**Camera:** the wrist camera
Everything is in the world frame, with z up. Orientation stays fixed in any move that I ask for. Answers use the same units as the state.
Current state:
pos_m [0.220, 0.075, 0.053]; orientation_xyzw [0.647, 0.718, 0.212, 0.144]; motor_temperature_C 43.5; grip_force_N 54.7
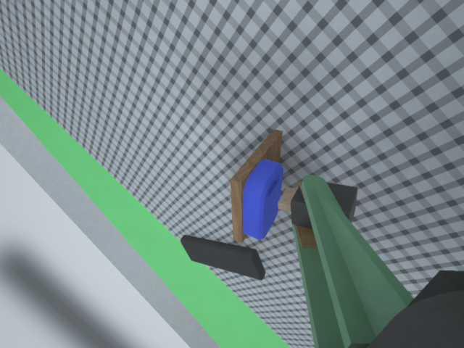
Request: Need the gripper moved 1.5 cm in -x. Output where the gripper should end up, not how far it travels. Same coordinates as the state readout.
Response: [0.205, 0.075, 0.053]
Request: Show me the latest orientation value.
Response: [0.647, 0.718, 0.212, 0.144]
